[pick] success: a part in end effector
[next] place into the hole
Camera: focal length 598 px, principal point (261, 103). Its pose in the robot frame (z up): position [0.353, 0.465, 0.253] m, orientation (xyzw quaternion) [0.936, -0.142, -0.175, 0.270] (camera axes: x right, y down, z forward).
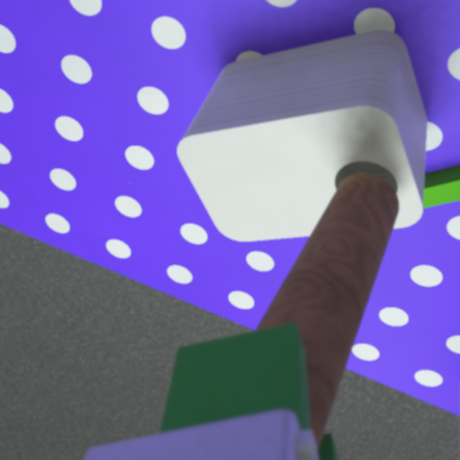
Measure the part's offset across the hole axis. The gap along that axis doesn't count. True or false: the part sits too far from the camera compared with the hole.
False
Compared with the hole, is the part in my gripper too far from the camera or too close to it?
It's too close to the camera.
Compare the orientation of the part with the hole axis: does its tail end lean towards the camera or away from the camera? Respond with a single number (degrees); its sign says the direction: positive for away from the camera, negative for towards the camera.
-15
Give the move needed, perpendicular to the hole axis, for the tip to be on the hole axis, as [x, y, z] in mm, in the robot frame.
[-1.6, -0.6, 0.0]
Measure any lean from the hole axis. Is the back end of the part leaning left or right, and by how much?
Left, 7°
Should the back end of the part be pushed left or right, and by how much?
Right, 7°
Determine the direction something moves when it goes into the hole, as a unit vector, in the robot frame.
[0.00, 0.00, -1.00]
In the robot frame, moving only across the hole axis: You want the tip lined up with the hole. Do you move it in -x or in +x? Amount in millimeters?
-x, 2 mm
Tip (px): (366, 202)
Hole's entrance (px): (365, 185)
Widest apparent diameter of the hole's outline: 64 px
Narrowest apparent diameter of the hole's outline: 47 px
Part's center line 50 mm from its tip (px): (326, 291)
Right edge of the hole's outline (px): (397, 191)
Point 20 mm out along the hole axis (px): (358, 228)
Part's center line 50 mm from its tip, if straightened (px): (345, 335)
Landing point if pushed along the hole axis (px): (369, 183)
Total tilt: 17°
